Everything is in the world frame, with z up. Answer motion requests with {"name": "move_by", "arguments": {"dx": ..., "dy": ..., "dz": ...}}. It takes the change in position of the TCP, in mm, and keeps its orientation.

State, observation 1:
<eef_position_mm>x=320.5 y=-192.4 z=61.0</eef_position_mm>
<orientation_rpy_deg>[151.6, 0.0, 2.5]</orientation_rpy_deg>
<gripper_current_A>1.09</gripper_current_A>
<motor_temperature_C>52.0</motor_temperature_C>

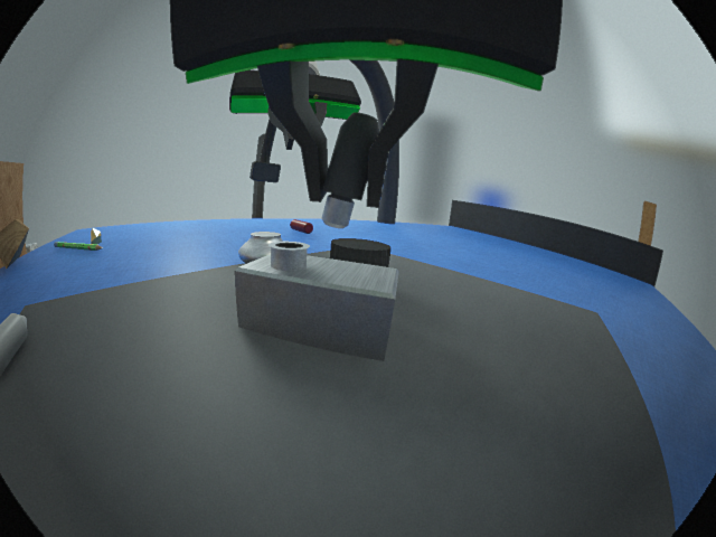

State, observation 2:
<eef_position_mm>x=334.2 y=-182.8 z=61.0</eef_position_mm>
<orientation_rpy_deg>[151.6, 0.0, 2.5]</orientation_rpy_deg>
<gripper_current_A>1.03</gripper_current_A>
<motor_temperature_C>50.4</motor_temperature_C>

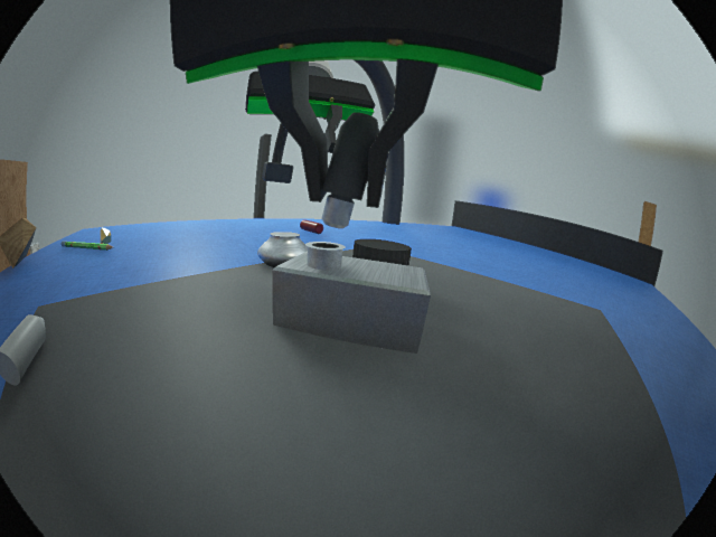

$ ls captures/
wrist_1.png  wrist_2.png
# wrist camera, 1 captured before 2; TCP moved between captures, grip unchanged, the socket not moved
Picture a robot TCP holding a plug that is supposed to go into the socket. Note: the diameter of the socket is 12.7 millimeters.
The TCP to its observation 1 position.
{"name": "move_by", "arguments": {"dx": -13.7, "dy": -9.6, "dz": 0.0}}
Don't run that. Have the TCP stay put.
{"name": "move_by", "arguments": {"dx": 0.0, "dy": 0.0, "dz": 0.0}}
